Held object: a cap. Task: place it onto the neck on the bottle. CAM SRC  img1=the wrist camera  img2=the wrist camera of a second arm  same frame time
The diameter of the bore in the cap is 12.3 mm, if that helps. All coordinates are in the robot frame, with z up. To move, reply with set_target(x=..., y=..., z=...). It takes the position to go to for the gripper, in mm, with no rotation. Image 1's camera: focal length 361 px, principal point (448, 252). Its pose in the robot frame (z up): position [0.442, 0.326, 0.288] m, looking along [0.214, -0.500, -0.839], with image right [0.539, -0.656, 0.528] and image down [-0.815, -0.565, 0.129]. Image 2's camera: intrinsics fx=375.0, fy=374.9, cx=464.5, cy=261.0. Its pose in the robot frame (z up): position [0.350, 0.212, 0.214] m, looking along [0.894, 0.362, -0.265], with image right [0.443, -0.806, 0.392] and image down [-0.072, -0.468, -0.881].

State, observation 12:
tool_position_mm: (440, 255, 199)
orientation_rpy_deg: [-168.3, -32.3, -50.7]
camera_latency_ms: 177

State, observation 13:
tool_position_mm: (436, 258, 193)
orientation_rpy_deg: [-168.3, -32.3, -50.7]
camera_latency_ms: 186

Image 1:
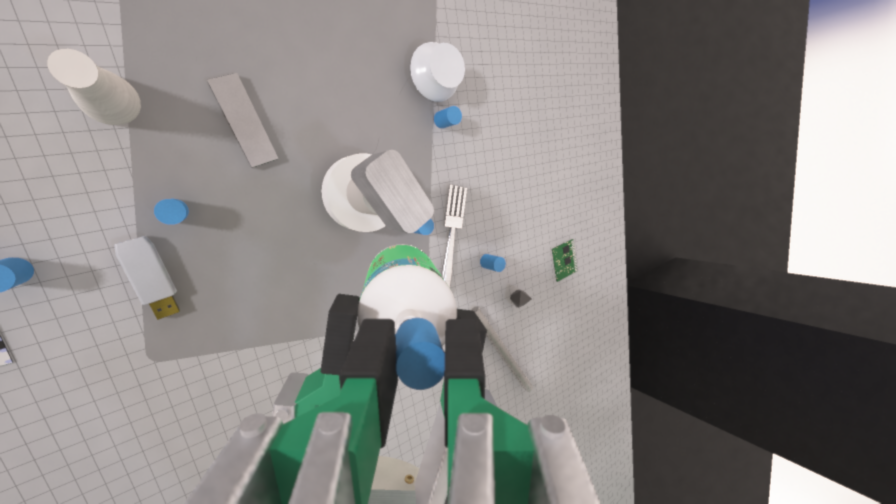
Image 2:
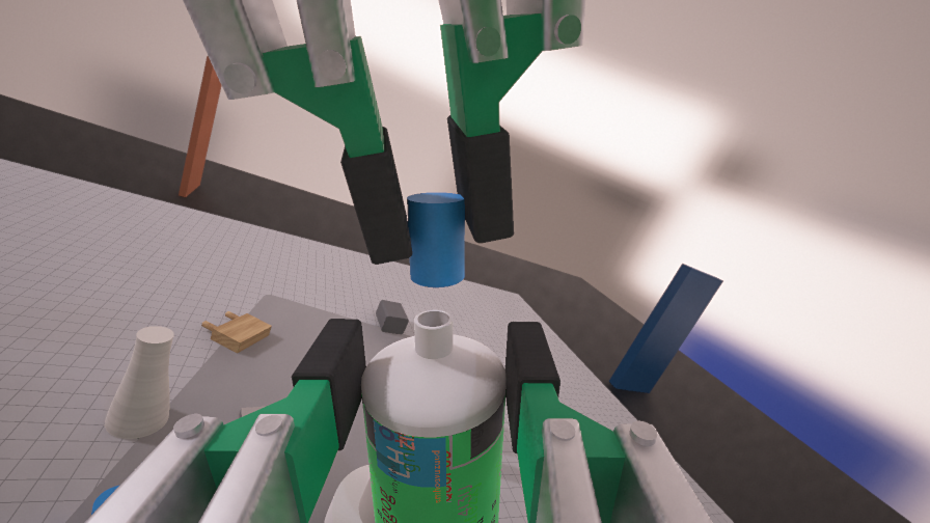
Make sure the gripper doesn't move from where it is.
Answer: set_target(x=436, y=258, z=193)

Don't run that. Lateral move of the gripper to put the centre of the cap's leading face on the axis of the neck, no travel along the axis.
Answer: set_target(x=434, y=258, z=192)

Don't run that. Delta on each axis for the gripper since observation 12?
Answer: (-4, 3, -6)
